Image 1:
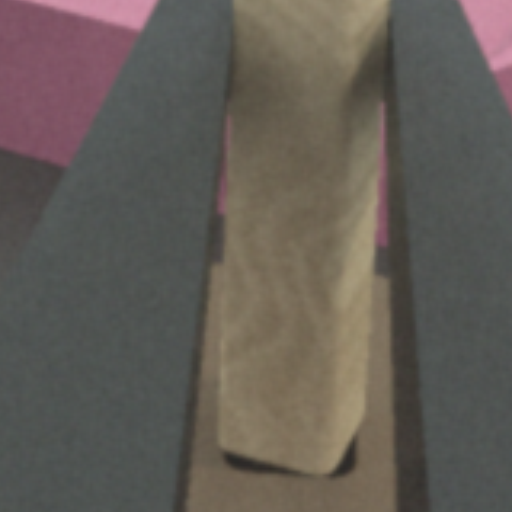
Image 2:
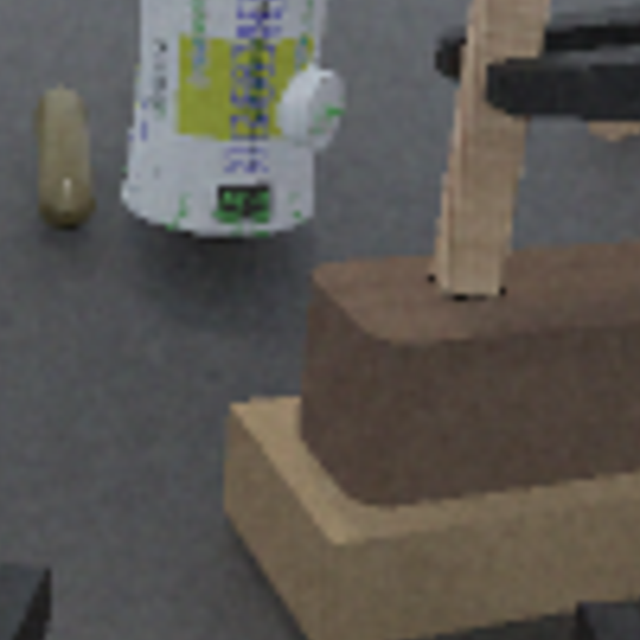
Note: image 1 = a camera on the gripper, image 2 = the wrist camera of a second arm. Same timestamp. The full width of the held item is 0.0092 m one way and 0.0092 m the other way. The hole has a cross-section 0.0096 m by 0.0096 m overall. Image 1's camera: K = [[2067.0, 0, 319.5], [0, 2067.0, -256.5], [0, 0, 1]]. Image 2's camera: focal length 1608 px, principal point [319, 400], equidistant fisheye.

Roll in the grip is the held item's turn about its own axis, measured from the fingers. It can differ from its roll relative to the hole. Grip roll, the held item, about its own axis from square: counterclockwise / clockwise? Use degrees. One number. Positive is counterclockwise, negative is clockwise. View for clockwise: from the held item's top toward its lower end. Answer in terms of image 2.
-19
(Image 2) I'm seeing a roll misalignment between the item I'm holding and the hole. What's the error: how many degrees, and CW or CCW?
19° CW
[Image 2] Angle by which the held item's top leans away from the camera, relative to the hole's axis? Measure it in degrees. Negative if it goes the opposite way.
-1
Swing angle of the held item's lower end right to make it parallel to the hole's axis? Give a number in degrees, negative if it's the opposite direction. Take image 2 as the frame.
1
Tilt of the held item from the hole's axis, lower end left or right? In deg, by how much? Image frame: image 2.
1° left
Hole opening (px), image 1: [291, 431]
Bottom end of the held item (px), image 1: [291, 425]
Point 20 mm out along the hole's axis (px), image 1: [308, 200]
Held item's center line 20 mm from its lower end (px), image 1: [302, 196]
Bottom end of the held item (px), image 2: [465, 281]
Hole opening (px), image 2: [465, 283]
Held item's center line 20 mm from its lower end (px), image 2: [486, 152]
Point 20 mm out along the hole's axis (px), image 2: [483, 154]
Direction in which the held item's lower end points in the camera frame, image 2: [-0.11, 0.88, 0.47]
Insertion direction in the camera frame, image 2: [-0.09, 0.88, 0.46]
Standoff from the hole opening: 0.5 mm
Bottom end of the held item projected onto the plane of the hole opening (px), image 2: [465, 284]
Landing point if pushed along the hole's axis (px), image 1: [291, 430]
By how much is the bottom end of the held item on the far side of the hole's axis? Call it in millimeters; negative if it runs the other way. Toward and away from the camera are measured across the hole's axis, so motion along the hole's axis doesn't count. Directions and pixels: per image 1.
0.1
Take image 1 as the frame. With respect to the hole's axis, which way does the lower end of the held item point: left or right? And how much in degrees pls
1° right
